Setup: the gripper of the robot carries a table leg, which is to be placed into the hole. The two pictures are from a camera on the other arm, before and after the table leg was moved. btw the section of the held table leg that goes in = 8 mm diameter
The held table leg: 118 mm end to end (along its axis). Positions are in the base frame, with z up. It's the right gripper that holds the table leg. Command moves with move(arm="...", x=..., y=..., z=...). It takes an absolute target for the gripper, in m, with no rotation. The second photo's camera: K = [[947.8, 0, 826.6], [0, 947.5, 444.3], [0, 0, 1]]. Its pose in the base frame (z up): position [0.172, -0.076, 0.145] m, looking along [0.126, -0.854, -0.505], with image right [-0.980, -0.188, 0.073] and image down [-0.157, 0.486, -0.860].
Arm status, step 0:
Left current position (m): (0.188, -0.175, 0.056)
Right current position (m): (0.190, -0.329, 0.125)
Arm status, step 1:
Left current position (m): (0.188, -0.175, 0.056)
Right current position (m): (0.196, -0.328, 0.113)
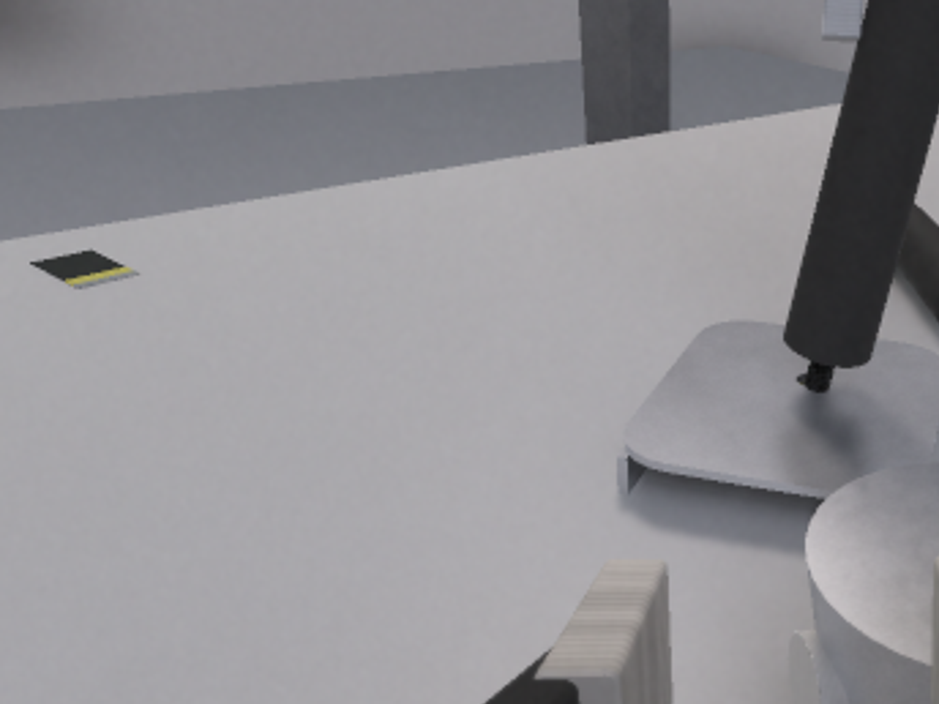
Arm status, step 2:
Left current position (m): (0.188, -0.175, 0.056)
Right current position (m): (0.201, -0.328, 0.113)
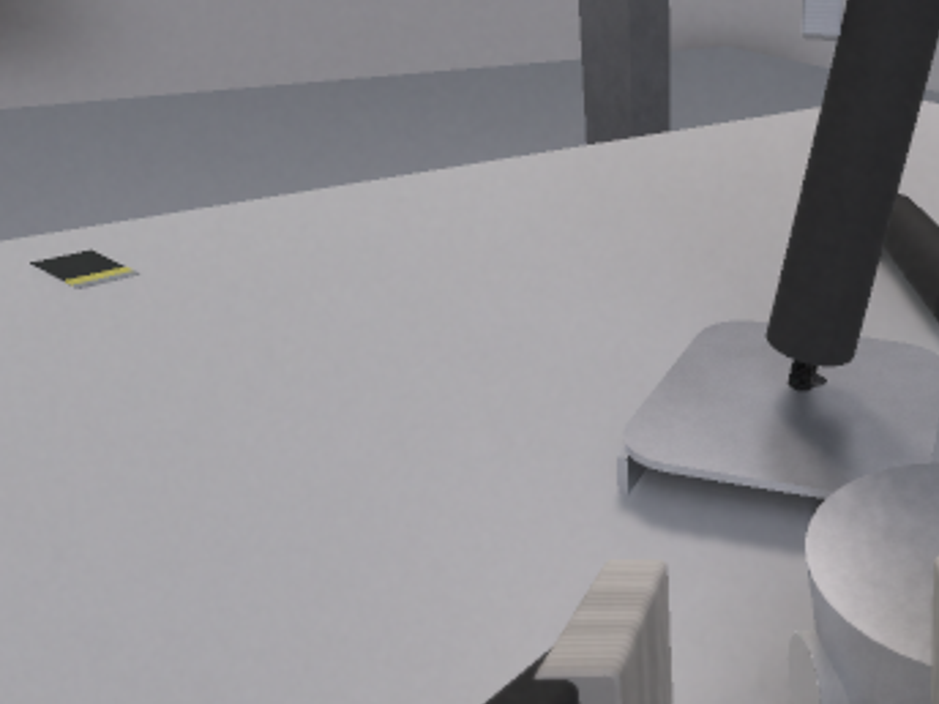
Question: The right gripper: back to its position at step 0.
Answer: move(arm="right", x=0.190, y=-0.329, z=0.125)
